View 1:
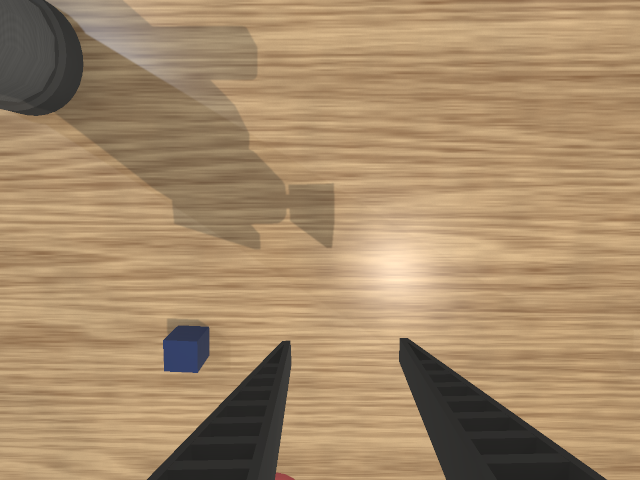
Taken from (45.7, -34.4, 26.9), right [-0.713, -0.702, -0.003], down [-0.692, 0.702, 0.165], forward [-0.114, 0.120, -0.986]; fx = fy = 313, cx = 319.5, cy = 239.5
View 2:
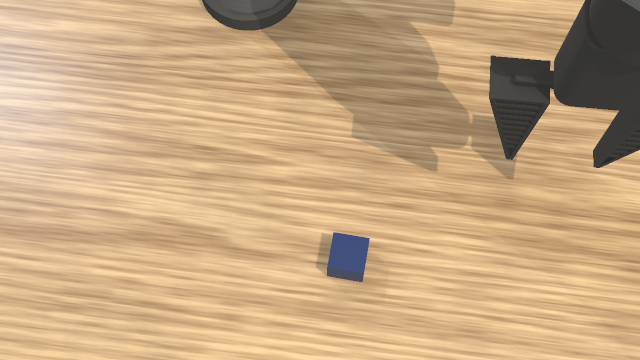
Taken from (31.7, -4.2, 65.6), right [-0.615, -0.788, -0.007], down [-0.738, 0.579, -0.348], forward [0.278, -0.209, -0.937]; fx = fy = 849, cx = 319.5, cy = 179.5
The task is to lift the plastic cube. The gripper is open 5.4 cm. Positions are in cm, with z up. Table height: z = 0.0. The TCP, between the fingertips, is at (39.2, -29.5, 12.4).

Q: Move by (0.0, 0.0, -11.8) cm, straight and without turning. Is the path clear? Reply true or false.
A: true
